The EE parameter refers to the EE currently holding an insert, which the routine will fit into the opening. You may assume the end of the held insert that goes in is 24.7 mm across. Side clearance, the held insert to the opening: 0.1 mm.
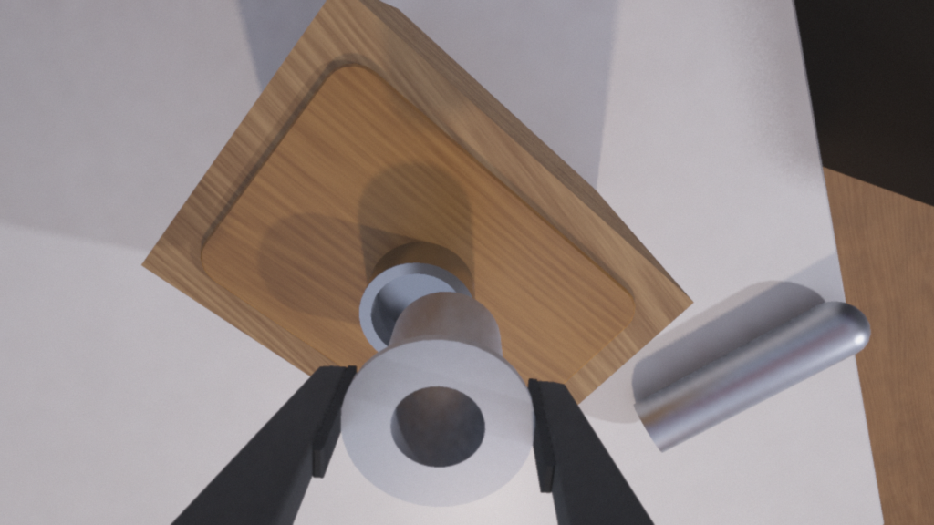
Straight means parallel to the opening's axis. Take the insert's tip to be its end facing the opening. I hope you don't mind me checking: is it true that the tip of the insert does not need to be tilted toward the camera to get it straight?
No
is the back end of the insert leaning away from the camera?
no
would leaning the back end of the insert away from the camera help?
yes
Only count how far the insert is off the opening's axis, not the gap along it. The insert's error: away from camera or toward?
Toward the camera.
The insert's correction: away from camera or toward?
Away from the camera.
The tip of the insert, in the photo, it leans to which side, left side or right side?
right
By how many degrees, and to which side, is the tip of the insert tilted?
2° to the right
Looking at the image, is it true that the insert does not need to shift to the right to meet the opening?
Yes
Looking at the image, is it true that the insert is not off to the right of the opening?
No
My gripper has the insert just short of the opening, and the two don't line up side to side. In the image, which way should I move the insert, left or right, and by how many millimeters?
Left, 7.6 mm
